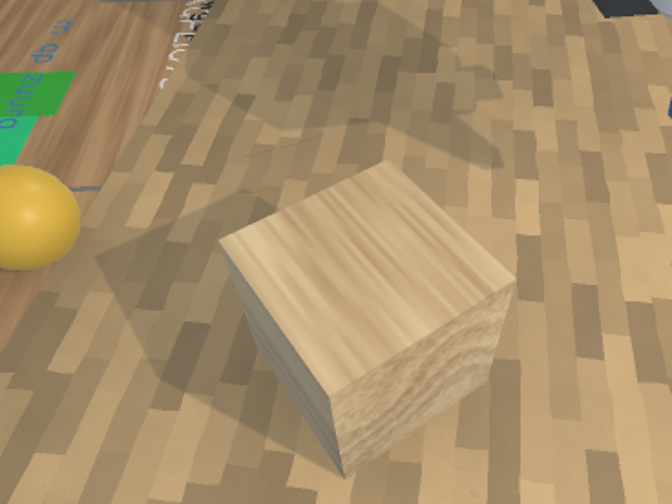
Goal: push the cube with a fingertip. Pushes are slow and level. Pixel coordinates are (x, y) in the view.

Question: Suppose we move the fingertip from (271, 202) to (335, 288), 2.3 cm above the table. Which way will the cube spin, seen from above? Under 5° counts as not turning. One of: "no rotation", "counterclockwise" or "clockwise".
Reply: no rotation

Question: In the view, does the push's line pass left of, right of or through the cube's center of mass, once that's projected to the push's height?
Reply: Through it

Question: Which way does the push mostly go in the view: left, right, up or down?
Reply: down
